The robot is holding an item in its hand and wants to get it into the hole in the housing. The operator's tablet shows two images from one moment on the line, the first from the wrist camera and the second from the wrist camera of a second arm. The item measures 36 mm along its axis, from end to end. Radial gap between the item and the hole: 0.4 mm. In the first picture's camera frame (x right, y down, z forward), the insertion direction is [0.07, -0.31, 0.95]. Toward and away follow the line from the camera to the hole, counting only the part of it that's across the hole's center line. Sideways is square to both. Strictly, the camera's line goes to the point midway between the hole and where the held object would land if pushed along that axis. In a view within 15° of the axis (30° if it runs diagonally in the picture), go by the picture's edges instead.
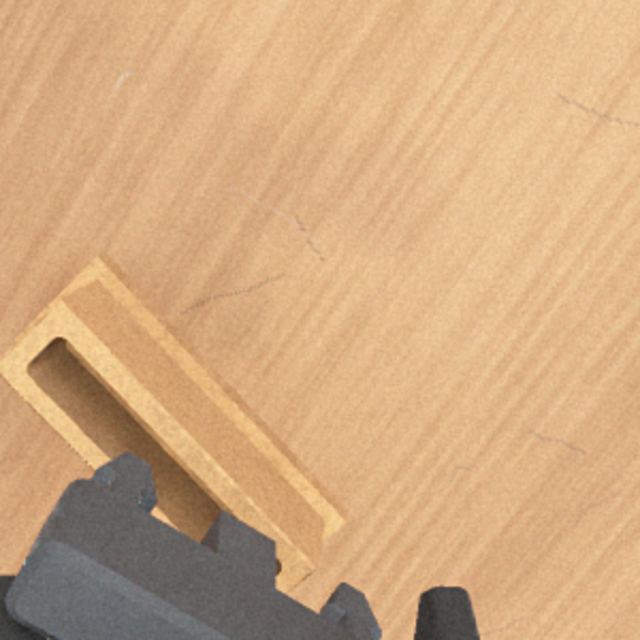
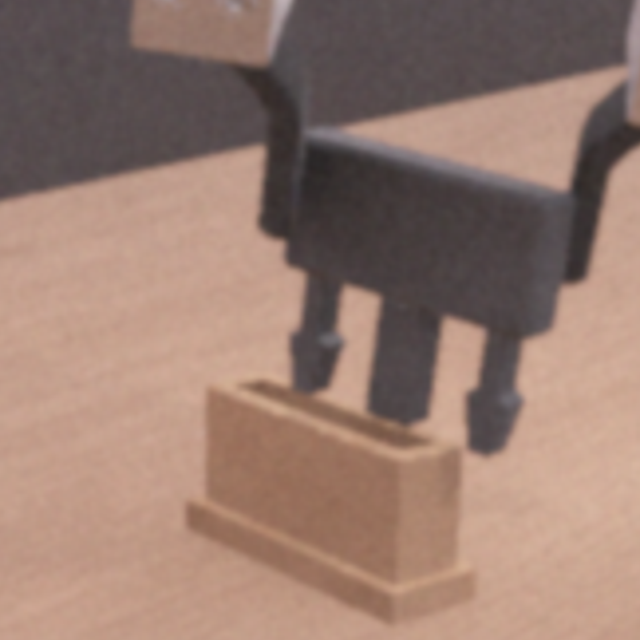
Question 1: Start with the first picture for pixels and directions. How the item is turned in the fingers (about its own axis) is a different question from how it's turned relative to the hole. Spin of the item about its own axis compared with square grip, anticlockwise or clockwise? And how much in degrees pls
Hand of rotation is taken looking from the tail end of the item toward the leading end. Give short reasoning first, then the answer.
Across its leading end, its midline runs from [113, 468] to [354, 613]
Square in the fingers, that would run from [93, 537] to [378, 547]
So it's rolled about 31° clockwise
Answer: 31 degrees clockwise
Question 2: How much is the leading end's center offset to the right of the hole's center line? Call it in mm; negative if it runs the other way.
12.2
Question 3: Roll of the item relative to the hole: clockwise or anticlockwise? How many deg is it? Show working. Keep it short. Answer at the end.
Across its leading end, its midline runs from [113, 468] to [354, 613]
Matched to the hole, that would run from [134, 442] to [332, 636]
So it's rolled about 14° anticlockwise
Answer: 14 degrees anticlockwise
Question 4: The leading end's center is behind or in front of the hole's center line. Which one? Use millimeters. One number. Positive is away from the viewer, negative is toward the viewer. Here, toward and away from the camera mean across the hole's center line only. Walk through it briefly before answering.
The first picture: leading end at [236, 542], hole at [156, 470]
The second picture: leading end at [396, 418], hole at [329, 412]
Let g be the gap along the axis, d the offset away from the first picture's camera, and s the offset to the right in the first picture
s ≈ 12.2 mm
In the first picture it looks 1.8 mm out along the axis: 0.34 g + 0.93 d - 0.12 s = 1.8
In the second picture it looks -0.5 mm out along the axis: 0.95 g - 0.27 d - 0.14 s = -0.5
Solving: g = 2.1 mm, d = 2.8 mm
Answer: 2.8
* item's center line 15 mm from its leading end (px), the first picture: [232, 594]
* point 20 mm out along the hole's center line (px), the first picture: [119, 525]
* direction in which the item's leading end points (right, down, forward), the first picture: [-0.02, -0.34, 0.94]
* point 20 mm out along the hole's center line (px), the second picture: [333, 277]
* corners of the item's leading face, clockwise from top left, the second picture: [289, 388], [311, 381], [508, 449], [487, 458]
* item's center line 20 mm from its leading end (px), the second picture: [416, 280]
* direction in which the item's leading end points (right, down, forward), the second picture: [-0.11, 0.91, 0.39]
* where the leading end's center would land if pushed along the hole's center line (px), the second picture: [395, 432]
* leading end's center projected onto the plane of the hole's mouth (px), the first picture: [238, 536]
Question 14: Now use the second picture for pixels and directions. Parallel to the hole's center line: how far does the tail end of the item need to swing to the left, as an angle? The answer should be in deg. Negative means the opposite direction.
5
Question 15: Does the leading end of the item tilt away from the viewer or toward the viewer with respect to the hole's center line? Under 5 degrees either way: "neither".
neither
